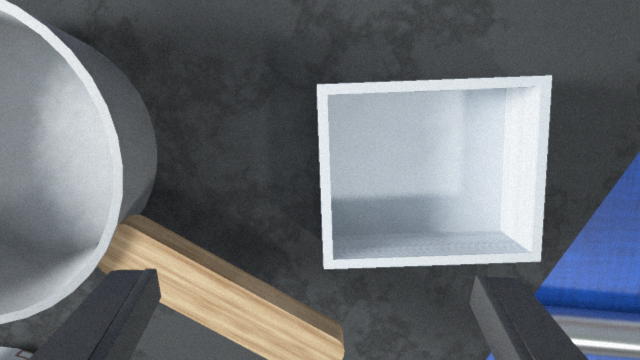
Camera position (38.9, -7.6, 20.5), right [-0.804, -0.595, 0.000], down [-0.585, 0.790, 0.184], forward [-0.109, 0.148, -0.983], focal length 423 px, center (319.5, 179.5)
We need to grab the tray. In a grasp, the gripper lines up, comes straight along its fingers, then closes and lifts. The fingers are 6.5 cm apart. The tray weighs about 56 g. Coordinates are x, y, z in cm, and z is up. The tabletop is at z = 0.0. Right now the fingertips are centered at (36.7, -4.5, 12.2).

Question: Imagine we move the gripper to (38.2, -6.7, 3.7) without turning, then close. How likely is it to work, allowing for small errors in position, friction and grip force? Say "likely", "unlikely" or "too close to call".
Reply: too close to call
